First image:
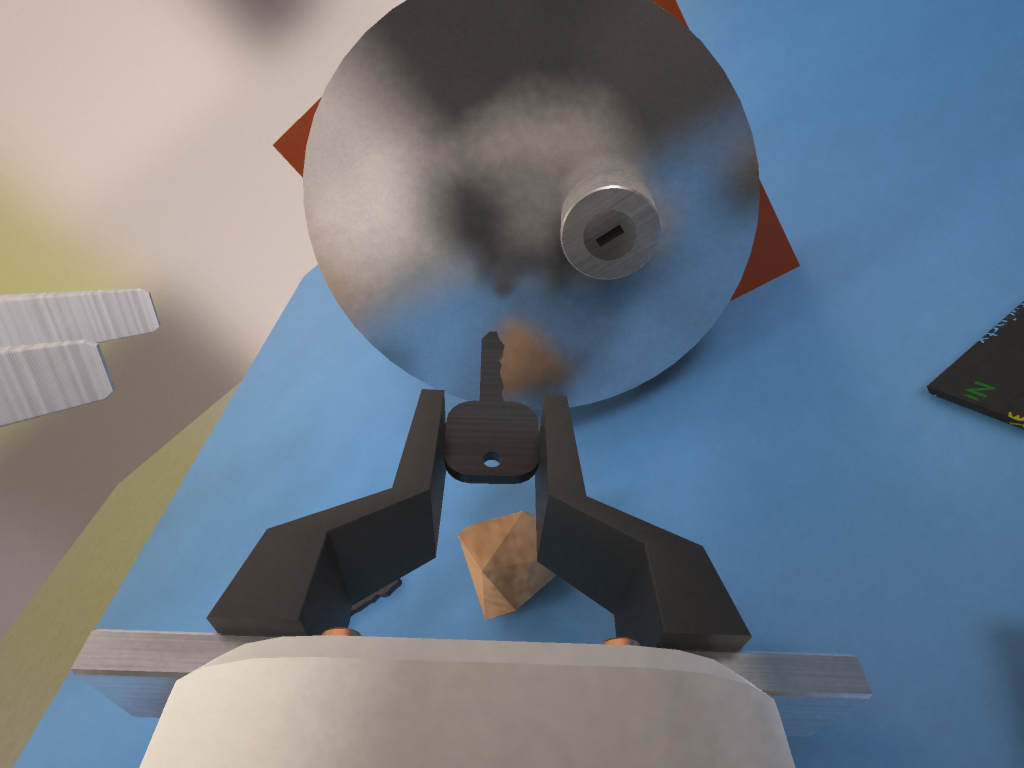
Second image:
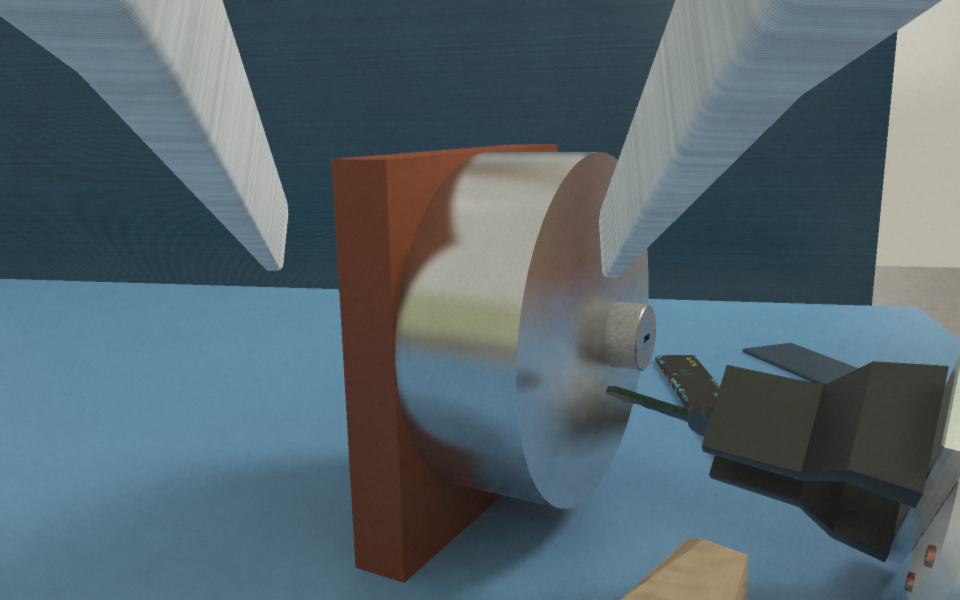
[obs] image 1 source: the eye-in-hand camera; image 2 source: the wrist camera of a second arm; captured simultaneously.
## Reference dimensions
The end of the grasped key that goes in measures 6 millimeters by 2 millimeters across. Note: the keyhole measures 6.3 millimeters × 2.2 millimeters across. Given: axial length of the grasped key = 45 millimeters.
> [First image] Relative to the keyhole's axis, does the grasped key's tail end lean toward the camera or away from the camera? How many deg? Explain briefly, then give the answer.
Leading end at (493, 334)
30 mm back along its center line: (492, 422)
If it were straight, that would be at (478, 409)
The difference has a component of 13.5 px away from the camera
At about 3.35 px/mm, that's 13.5 / 3.35 = 4.0 mm
Its tail end leans asin(4.0 / 30) = 8° that way, so its leading end points toward the camera
So: 8° away

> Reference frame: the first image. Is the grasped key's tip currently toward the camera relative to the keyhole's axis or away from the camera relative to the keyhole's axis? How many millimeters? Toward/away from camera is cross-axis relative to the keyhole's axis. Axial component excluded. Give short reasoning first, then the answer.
The first image: leading end at (493, 334), keyhole at (609, 235)
The second image: leading end at (607, 389), keyhole at (646, 337)
Let g be the gap along the axis, d the offset away from the first image's camera, and s the offset to the right in the first image
s ≈ -26.7 mm
In the first image it looks 19.3 mm out along the axis: 0.4 g + 0.89 d + 0.23 s = 19.3
In the second image it looks -9.6 mm out along the axis: 0.96 g - 0.1 d + 0.26 s = -9.6
Solving: g = 0.2 mm, d = 28.5 mm
So: 28.5 mm away

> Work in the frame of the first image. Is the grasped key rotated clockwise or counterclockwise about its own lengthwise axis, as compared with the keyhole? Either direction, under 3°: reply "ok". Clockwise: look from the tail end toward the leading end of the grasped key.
Clockwise

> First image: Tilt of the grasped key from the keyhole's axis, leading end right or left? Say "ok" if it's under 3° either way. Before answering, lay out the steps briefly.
Leading end at (493, 334)
30 mm back along its center line: (492, 422)
If it were straight, that would be at (478, 409)
The difference has a component of 13.3 px right
At about 4.48 px/mm, that's 13.3 / 4.48 = 3.0 mm
Its tail end leans asin(3.0 / 30) = 6° that way, so its leading end points left
So: Left

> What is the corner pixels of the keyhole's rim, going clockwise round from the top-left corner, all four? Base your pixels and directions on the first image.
(595, 239), (619, 224), (624, 232), (600, 246)

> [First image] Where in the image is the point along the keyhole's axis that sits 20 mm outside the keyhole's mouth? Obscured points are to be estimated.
(615, 277)

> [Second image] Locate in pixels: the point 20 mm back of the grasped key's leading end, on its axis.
(672, 411)

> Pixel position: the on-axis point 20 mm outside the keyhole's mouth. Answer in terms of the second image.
(706, 345)

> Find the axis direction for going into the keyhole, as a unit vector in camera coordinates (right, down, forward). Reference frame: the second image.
[-0.87, -0.09, 0.48]

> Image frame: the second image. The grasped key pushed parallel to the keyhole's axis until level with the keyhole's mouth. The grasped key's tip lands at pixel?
(606, 389)

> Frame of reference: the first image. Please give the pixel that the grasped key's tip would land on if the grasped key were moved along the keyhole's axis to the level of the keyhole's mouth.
(493, 333)

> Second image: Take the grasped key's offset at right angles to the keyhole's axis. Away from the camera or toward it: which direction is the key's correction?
Away from the camera.
